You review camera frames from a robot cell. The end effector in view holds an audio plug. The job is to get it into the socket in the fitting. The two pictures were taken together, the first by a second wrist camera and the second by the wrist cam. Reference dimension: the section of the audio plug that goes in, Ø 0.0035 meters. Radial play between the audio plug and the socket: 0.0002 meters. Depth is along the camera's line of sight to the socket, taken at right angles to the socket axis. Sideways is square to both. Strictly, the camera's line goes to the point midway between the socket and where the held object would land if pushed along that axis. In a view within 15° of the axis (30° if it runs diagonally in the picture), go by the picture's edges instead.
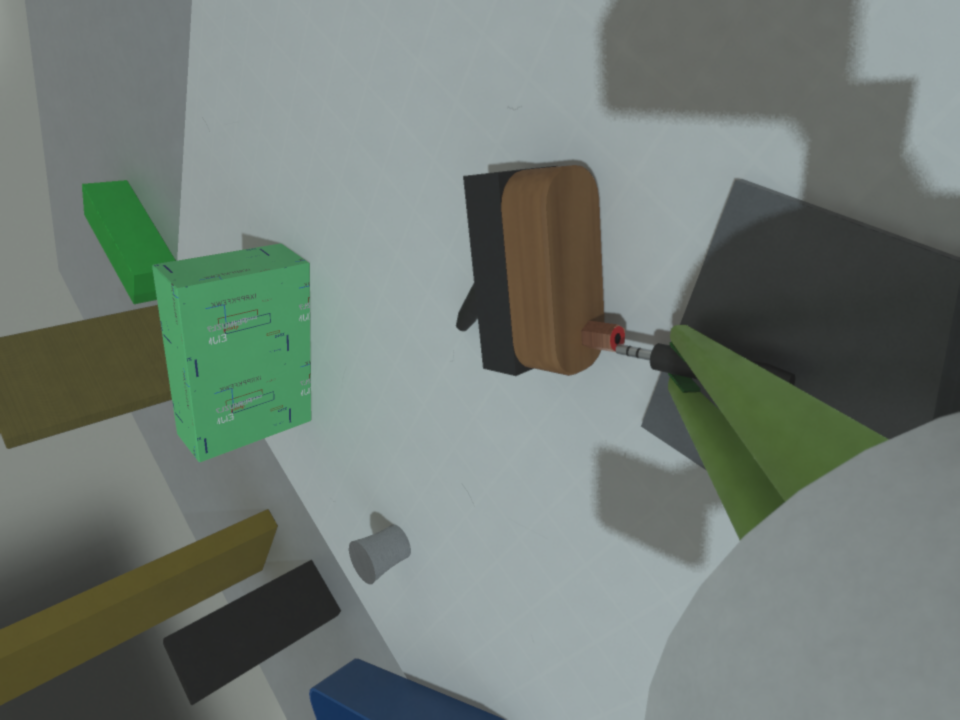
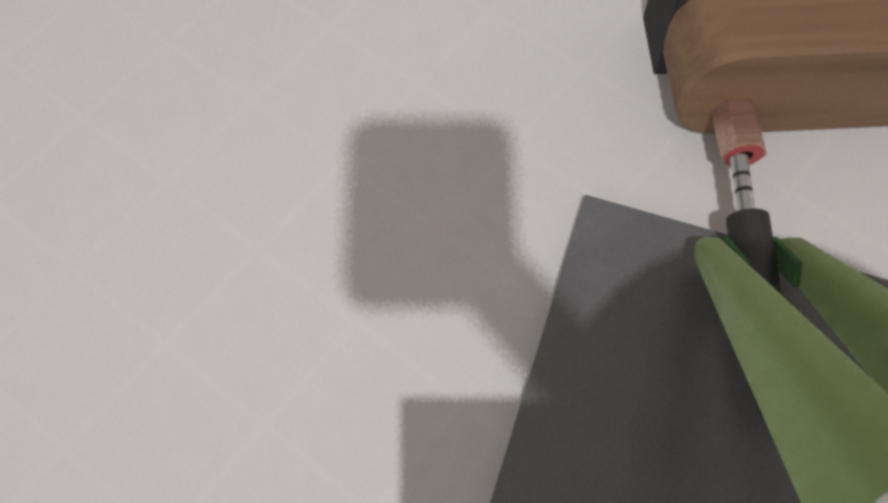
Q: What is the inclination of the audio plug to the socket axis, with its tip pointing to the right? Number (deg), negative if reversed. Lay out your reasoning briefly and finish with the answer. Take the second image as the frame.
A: Tip at (738, 156)
20 mm back along its center line: (751, 245)
If it were straight, that would be at (758, 243)
The difference has a component of 7.3 px to the left
At about 5.36 px/mm, that's 7.3 / 5.36 = 1.4 mm
Its rear end leans asin(1.4 / 20) = 4° that way, so its tip points to the right
=> +4
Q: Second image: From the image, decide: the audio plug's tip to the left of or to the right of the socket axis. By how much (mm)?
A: left, 1.1 mm
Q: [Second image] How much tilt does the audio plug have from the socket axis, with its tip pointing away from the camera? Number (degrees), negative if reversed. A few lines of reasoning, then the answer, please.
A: If it were straight, the audio plug would be seen about 60° from end-on
It's seen about 61° from end-on
Its rear end leans 61 - 60 = 1° further from the camera, so its tip points nearer to the camera
=> -1
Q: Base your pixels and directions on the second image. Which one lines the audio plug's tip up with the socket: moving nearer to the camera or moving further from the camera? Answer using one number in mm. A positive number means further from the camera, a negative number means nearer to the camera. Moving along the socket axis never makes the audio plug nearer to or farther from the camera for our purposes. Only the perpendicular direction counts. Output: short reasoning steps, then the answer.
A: The second image: tip at (738, 156), socket at (744, 156)
The first image: tip at (617, 348), socket at (617, 338)
Let g be the gap along the axis, d the offset away from the second image's camera, and s the offset to the right in the second image
s ≈ -1.1 mm
In the second image it looks -0.2 mm out along the axis: 0.87 g + 0.5 d = -0.2
In the first image it looks 3.2 mm across the axis (down is positive): -0.66 d - 0.75 s = 3.2
Solving: g = 1.8 mm, d = -3.6 mm
=> +3.6
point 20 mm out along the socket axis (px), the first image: (672, 346)
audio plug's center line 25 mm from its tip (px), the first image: (690, 363)
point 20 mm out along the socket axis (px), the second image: (763, 241)
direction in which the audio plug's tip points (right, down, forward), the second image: [0.00, -0.91, 0.41]
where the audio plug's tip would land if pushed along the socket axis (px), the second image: (736, 148)
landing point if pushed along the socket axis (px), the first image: (612, 347)
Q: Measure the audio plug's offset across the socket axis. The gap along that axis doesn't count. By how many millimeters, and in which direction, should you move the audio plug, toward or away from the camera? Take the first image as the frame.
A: 2.0 mm away from the camera
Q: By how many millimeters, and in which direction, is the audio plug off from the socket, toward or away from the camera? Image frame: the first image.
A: 2.0 mm toward the camera
